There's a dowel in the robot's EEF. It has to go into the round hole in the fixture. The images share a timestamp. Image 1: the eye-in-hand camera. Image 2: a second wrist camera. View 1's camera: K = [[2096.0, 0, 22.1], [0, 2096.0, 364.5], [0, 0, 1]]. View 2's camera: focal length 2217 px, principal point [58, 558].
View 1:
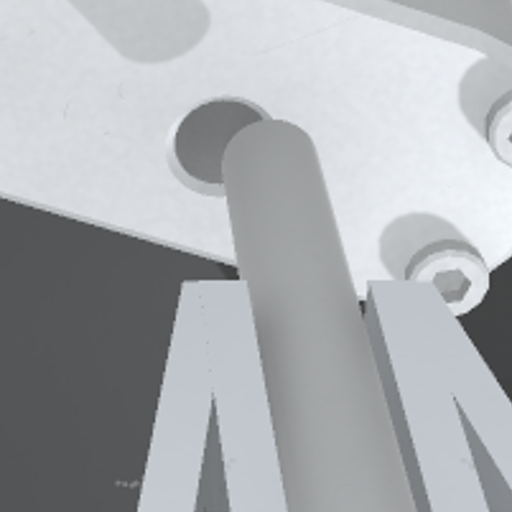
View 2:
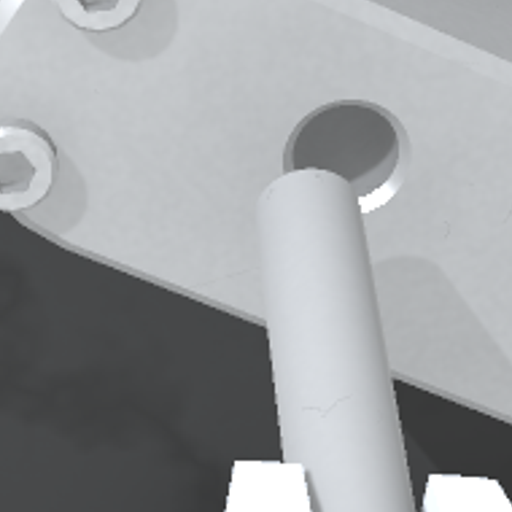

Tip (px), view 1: [270, 164]
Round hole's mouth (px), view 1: [222, 147]
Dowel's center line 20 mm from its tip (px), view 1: [294, 274]
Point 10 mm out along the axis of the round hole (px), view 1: [233, 213]
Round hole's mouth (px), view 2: [346, 158]
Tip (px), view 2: [307, 213]
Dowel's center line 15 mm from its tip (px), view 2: [328, 353]
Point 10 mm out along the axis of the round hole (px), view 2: [362, 226]
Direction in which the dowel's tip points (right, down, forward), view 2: [-0.01, -0.71, 0.71]
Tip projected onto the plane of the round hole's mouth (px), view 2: [300, 175]
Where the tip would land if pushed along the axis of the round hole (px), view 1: [263, 129]
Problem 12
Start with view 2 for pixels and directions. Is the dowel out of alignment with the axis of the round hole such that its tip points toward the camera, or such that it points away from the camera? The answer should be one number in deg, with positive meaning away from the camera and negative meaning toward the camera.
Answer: -8.2
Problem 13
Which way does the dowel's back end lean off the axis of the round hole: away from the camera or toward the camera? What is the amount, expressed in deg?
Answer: 8.2 deg away
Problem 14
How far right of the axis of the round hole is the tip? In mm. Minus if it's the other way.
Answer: -3
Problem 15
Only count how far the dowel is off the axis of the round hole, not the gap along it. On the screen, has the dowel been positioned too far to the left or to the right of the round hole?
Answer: It has been positioned too far to the left.
